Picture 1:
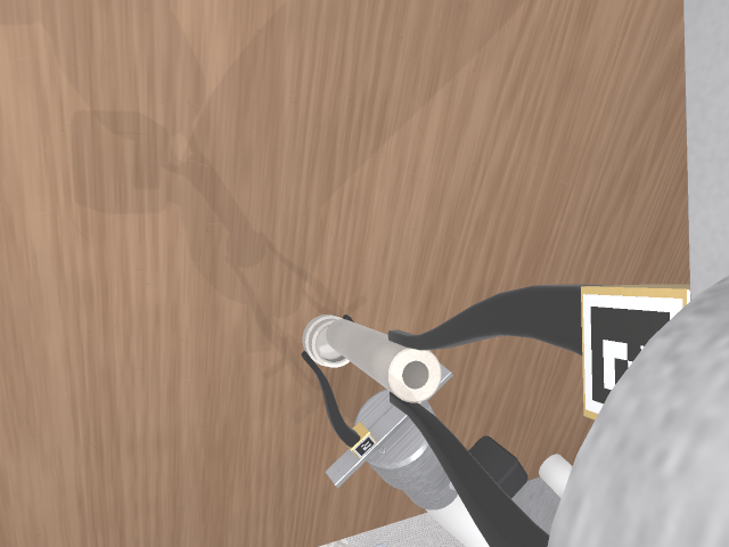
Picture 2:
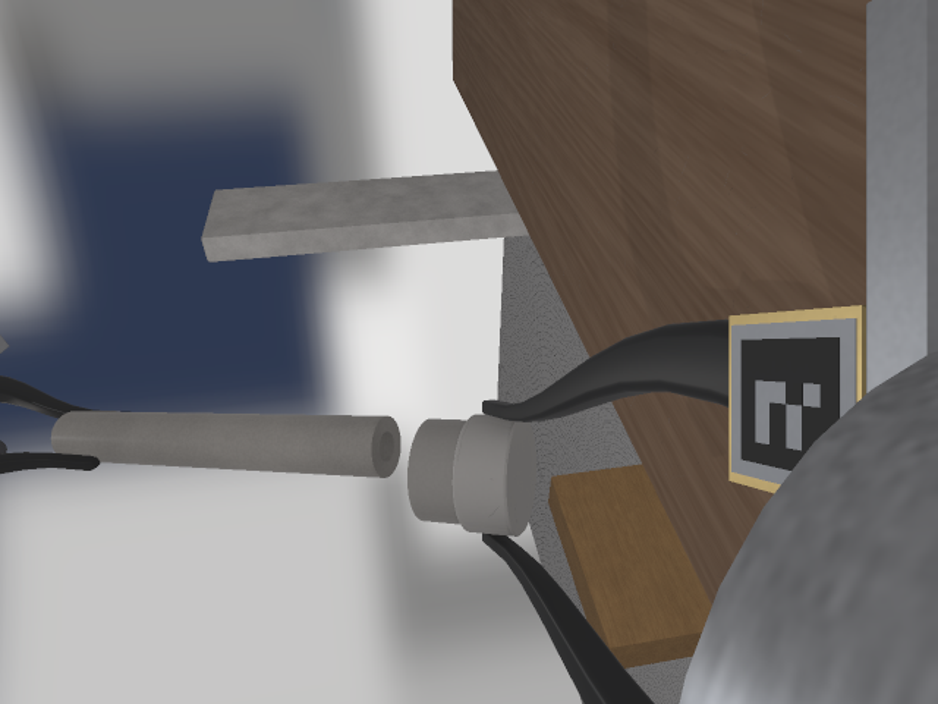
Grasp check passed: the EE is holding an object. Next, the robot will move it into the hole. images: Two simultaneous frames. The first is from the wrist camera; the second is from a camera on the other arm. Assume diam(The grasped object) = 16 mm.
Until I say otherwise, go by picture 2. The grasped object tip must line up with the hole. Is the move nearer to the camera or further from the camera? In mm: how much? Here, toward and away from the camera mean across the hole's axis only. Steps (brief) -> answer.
Picture 2: leading end at (386, 446), hole at (428, 469)
Picture 1: leading end at (341, 335), hole at (335, 343)
Let g be the gap along the axis, d the offset away from picture 2's camera, and s the offset downward in picture 2
s ≈ -5.0 mm
In picture 2 it looks 11.3 mm out along the axis: 0.92 g - 0.39 d - 0.01 s = 11.3
In picture 1 it looks 0.5 mm out along the axis: 0.24 g - 0.96 d - 0.13 s = 0.5
Solving: g = 13.8 mm, d = 3.6 mm
Final answer: Nearer, 3.6 mm
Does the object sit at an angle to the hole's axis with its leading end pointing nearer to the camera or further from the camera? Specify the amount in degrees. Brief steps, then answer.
Leading end at (386, 446)
50 mm back along its center line: (233, 441)
If it were straight, that would be at (229, 438)
The difference has a component of 3.9 px further from the camera
At about 2.33 px/mm, that's 3.9 / 2.33 = 1.7 mm
Its tail end leans asin(1.7 / 50) = 2° that way, so its leading end points nearer to the camera
Final answer: Nearer, 2°
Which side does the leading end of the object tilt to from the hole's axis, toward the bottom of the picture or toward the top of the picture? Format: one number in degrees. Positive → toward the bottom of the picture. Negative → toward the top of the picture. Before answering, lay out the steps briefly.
Leading end at (386, 446)
50 mm back along its center line: (233, 441)
If it were straight, that would be at (229, 438)
The difference has a component of 2.8 px toward the bottom of the picture
At about 3.53 px/mm, that's 2.8 / 3.53 = 0.8 mm
Its tail end leans asin(0.8 / 50) = 1° that way, so its leading end points toward the top of the picture
Final answer: -1
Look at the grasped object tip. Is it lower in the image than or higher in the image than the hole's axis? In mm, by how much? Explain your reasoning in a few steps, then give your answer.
Leading end at (386, 446), hole at (428, 469)
Gap along the axis ≈ 13.8 mm
Pushed straight in, it lands at (435, 449)
Its miss has a component of 20.3 px toward the top of the picture
Scale that way ≈ 4.05 px/mm
Offset = 20.3 / 4.05 = 5.0 mm
Final answer: Higher, 5.0 mm
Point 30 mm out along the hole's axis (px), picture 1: (348, 351)
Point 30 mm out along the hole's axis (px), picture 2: (323, 462)
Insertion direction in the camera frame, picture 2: [0.94, 0.00, -0.34]
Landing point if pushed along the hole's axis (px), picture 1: (336, 332)
